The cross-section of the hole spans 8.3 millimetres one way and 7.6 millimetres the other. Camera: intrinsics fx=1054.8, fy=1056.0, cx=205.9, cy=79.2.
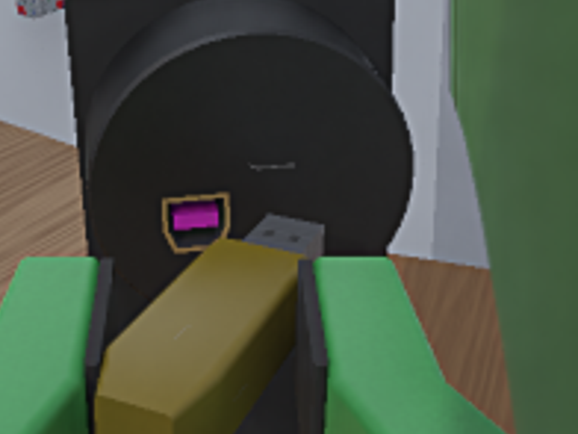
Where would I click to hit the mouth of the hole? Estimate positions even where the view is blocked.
(196, 223)

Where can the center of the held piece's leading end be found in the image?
(295, 243)

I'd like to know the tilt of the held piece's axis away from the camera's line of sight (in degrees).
32.6

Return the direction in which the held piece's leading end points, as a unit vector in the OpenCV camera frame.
[0.42, -0.28, 0.86]

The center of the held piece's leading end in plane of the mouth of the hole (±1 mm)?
no

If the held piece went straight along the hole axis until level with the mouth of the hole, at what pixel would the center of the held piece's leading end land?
(283, 211)

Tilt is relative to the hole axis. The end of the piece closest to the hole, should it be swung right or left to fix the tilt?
It should be swung left.

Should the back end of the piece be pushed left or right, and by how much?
Right, 29.2°

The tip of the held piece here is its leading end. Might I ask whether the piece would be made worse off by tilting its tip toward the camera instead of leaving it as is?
No

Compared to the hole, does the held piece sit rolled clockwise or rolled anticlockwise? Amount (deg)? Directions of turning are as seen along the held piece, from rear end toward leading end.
2.2 deg clockwise
